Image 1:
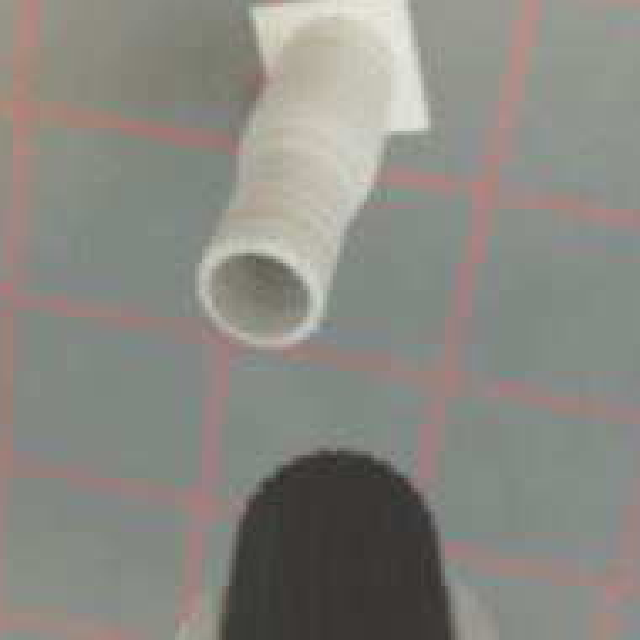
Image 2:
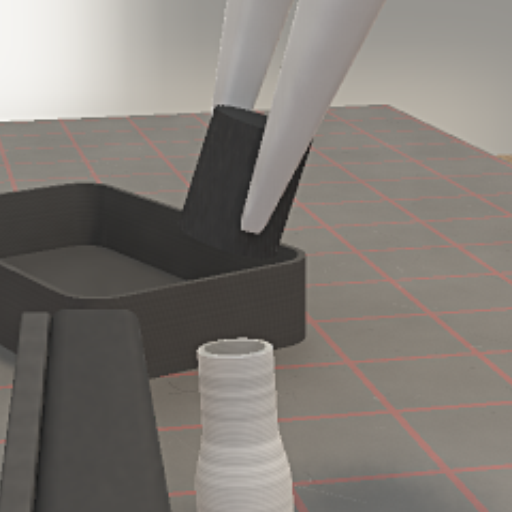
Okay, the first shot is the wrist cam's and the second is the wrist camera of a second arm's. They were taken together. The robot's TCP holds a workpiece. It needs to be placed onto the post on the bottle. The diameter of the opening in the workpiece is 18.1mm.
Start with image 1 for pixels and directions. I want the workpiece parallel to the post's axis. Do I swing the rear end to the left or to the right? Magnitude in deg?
6° left

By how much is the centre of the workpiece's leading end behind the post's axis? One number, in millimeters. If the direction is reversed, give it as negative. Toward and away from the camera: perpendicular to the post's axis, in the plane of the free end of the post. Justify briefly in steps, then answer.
Image 1: leading end at (336,550), post at (259,295)
Image 2: leading end at (226,239), post at (235,347)
Let g be the gap along the axis, d the offset away from image 1's camera, and s the offset to the right in image 1
s ≈ 16.5 mm
In image 1 it looks 20.0 mm out along the axis: 0.7 g + 0.71 d - 0.06 s = 20.0
In image 2 it looks 22.5 mm out along the axis: 0.97 g - 0.03 d - 0.24 s = 22.5
Solving: g = 27.4 mm, d = 2.6 mm
Answer: +2.6

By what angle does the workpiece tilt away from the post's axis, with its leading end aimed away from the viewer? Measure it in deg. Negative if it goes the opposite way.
+20

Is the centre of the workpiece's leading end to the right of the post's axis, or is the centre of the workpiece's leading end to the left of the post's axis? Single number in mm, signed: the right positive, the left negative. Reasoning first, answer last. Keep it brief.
Leading end at (336,550), post at (259,295)
Gap along the axis ≈ 27.3 mm
Pushed straight on, it lands at (376,349)
Its miss has a component of 127.2 px to the right
Scale that way ≈ 7.72 px/mm
Offset = 127.2 / 7.72 = 16.5 mm
Answer: +16.5

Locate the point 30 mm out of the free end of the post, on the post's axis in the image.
(184,506)

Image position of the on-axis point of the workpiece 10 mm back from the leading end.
(336,624)

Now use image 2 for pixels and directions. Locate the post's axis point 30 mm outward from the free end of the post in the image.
(226,214)

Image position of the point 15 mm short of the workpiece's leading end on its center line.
(247,172)

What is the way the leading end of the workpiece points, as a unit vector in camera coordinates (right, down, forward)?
[-0.29, 0.95, 0.15]

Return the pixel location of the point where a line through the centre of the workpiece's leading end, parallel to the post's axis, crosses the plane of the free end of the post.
(234,366)
